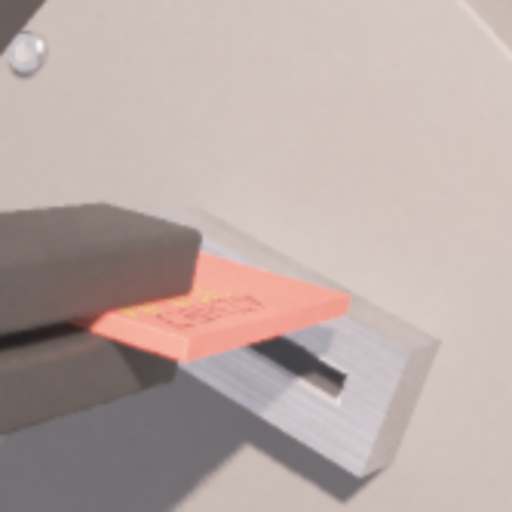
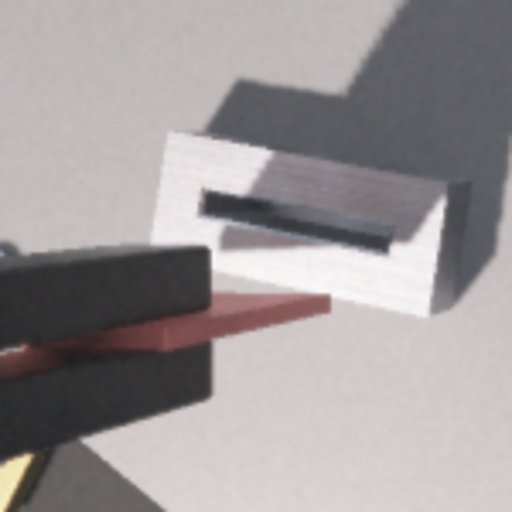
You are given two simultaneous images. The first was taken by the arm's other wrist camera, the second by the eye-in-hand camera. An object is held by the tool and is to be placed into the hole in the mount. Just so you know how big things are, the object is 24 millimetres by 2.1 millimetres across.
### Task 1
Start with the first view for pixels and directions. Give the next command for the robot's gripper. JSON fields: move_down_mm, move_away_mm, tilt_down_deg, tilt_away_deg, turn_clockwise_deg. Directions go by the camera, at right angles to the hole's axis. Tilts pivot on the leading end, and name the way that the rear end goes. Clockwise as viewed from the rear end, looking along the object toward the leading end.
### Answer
{"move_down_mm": 6.7, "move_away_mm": 6.4, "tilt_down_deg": -1, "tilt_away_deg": 2, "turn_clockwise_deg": 11}
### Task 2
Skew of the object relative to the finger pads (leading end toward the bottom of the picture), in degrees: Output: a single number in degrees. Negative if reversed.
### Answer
0
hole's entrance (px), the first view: [255, 337]
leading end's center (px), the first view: [254, 277]
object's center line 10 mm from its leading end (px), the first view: [206, 287]
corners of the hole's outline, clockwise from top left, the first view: [178, 278], [345, 375], [335, 400], [169, 302]
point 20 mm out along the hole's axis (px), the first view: [151, 362]
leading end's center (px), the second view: [238, 301]
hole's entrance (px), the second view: [293, 220]
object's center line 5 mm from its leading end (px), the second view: [214, 306]
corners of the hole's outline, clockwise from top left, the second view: [204, 189], [390, 226], [386, 253], [200, 215]
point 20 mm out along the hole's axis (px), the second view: [206, 231]
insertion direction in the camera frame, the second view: [0.31, 0.06, 0.95]
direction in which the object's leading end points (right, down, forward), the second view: [0.35, 0.07, 0.93]
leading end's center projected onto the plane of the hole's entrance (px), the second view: [271, 294]
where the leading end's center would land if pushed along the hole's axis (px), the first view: [291, 271]
